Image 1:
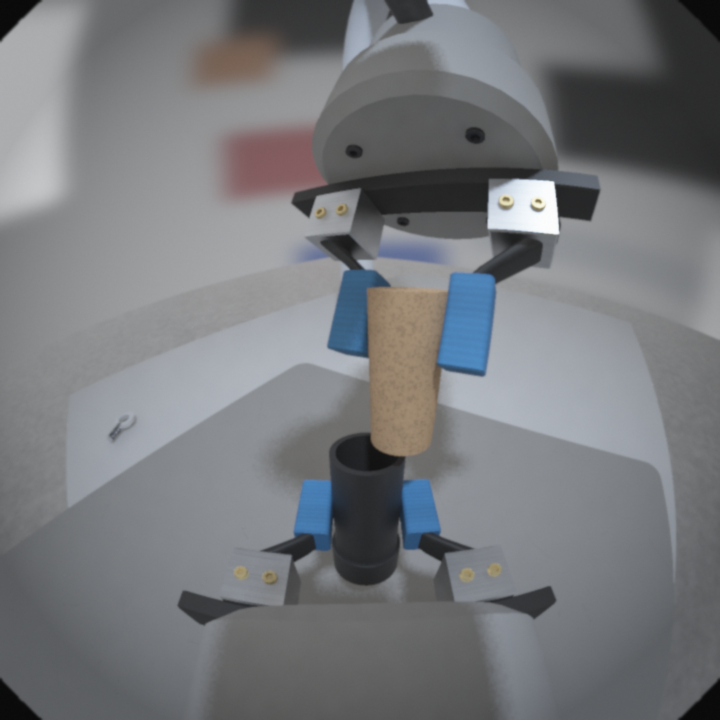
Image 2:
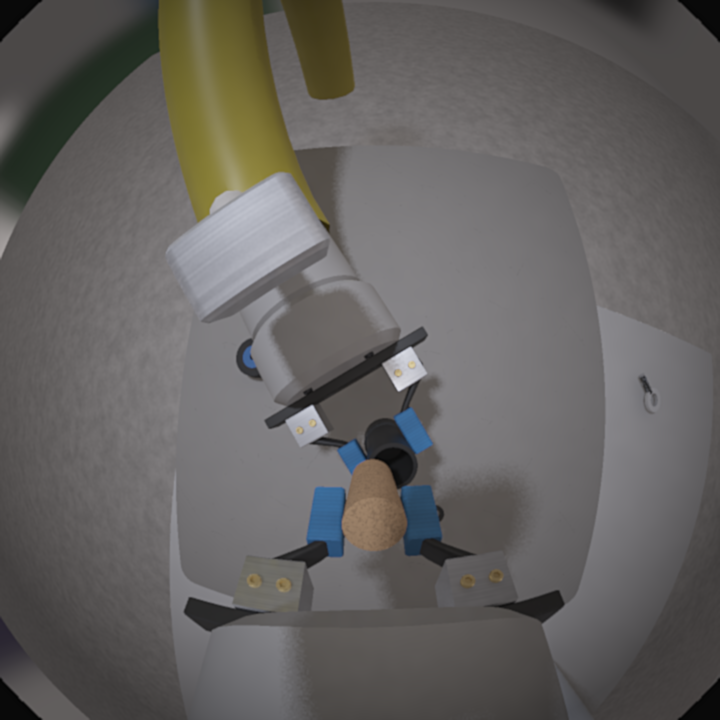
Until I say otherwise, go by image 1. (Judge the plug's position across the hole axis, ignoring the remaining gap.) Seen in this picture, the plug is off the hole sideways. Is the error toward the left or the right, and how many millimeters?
Toward the right, 10 mm

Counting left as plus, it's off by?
-10 mm

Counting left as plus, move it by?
10 mm

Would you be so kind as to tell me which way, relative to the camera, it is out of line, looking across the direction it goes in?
Toward the camera
